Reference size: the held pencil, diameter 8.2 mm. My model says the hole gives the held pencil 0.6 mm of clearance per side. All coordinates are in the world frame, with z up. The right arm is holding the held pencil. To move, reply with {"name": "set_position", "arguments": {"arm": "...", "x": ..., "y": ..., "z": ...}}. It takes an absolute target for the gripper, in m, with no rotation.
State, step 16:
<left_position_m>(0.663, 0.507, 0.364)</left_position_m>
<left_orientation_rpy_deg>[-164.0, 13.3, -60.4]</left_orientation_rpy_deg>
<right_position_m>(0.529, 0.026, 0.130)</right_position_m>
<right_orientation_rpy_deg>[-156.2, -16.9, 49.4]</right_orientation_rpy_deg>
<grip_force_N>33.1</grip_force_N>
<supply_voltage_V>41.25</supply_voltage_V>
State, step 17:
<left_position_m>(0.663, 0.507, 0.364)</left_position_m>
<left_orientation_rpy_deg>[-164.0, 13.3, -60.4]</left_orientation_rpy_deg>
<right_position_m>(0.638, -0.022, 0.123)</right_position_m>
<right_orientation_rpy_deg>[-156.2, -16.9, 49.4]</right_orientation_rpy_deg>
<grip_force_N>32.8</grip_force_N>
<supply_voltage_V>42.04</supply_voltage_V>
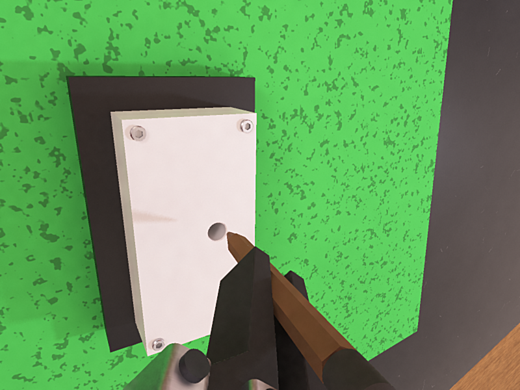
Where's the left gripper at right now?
(0.663, 0.507, 0.364)
